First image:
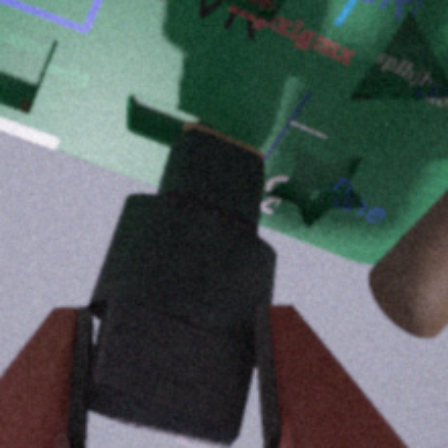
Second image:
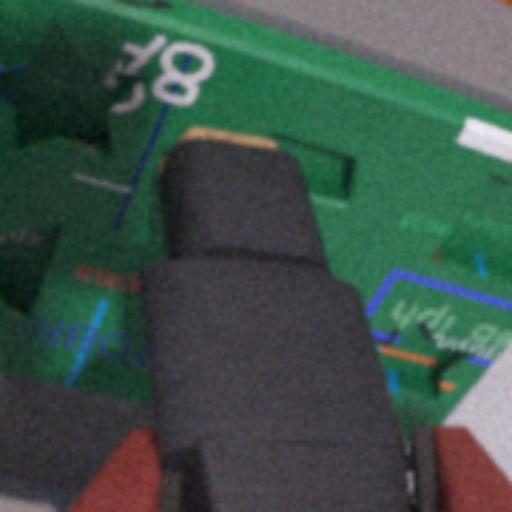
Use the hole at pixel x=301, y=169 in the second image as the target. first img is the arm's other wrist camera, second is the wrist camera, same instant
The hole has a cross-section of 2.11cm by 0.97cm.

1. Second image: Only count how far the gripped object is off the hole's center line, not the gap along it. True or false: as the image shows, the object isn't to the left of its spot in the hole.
False
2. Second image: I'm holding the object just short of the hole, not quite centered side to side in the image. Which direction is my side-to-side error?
Leftward.
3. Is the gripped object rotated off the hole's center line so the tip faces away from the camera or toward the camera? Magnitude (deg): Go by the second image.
Toward, 3 degrees
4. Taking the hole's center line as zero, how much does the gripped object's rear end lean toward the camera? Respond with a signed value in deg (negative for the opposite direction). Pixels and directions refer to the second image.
-3
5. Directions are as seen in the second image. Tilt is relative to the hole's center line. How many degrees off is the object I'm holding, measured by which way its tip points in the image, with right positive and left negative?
-6°
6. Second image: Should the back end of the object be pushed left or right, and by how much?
Left, 6°
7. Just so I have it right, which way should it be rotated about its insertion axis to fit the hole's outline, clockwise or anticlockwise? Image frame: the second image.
Clockwise
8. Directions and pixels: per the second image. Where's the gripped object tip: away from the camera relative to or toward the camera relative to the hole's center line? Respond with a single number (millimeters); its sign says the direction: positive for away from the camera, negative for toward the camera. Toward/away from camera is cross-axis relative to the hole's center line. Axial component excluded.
-6
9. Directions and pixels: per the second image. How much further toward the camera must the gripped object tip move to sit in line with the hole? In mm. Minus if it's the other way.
-6
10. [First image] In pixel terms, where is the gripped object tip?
[219, 149]
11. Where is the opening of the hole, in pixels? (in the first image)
[166, 126]
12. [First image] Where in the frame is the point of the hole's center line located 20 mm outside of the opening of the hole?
[160, 180]
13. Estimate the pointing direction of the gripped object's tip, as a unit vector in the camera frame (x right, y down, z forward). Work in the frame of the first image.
[0.18, -0.65, 0.74]
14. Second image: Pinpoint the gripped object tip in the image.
[224, 153]
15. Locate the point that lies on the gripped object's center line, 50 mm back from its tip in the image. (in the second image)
[278, 399]
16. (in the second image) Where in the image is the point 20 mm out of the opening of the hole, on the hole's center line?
[311, 250]
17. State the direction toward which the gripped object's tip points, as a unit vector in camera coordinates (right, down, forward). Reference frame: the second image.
[-0.18, -0.76, 0.62]
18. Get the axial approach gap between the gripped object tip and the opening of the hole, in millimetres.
1 mm
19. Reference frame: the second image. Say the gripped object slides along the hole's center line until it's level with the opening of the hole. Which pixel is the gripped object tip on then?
[224, 148]
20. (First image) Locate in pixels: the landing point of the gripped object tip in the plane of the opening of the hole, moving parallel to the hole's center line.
[219, 145]
